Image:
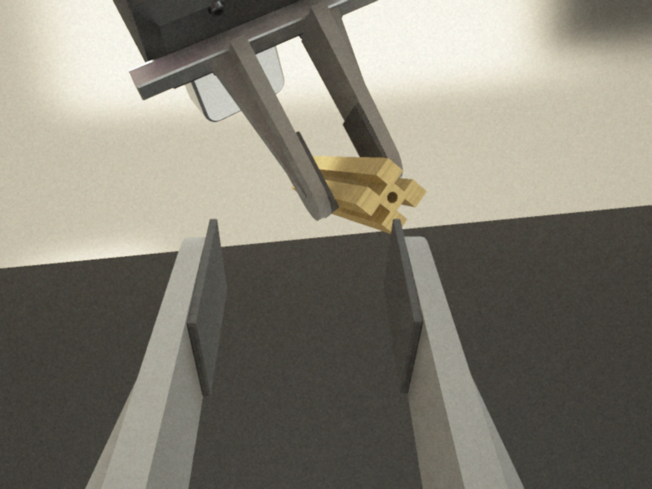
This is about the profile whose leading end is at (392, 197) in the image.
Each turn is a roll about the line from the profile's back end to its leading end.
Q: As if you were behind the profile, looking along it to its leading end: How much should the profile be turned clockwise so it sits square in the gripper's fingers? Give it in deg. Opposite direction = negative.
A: -28
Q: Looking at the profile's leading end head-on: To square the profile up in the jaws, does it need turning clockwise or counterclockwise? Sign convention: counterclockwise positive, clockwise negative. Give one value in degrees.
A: -28
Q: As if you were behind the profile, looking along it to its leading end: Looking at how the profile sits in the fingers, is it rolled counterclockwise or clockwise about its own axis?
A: Clockwise
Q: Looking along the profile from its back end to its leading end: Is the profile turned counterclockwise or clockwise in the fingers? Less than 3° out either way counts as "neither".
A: Clockwise
